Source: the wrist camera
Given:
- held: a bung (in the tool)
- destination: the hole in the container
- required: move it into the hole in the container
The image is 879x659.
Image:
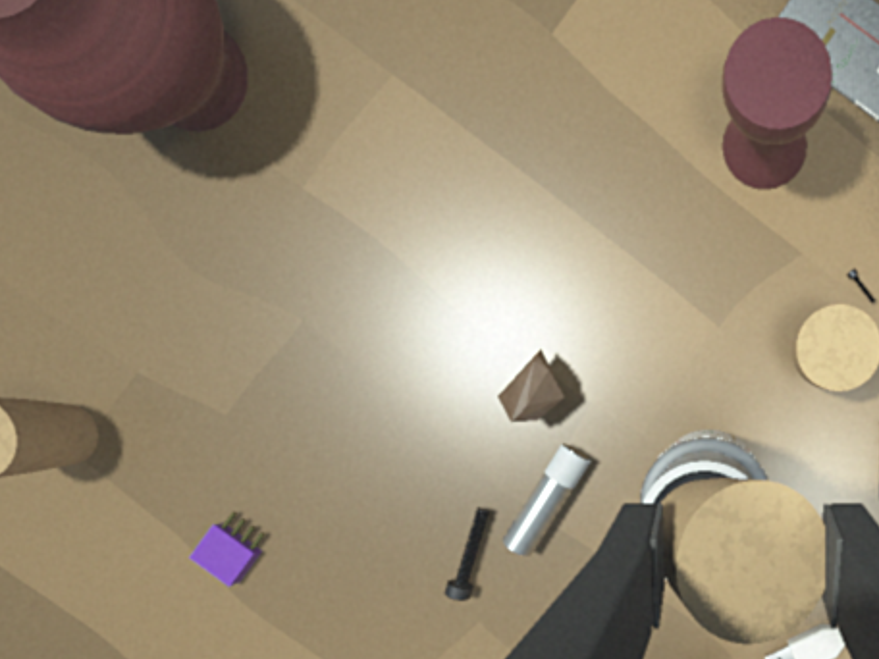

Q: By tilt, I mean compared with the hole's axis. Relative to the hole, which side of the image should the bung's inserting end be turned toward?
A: Right
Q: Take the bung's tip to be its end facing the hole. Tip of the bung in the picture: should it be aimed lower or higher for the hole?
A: higher
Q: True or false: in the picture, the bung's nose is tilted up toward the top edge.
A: False
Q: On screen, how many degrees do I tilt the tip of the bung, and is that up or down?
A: 2°, up
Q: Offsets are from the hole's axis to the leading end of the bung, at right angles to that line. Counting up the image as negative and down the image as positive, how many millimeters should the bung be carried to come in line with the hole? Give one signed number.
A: +1.1 mm
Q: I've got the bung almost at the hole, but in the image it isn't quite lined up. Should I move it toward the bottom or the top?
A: bottom
